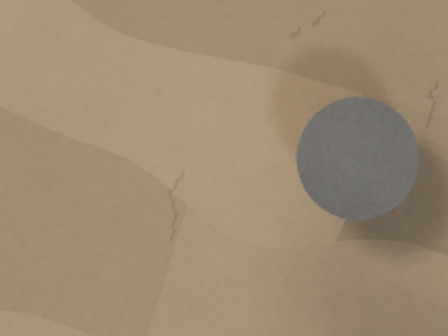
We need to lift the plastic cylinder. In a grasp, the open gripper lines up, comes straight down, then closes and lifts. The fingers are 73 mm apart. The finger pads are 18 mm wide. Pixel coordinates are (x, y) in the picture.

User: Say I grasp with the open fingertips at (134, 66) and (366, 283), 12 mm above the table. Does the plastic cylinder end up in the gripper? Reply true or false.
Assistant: false
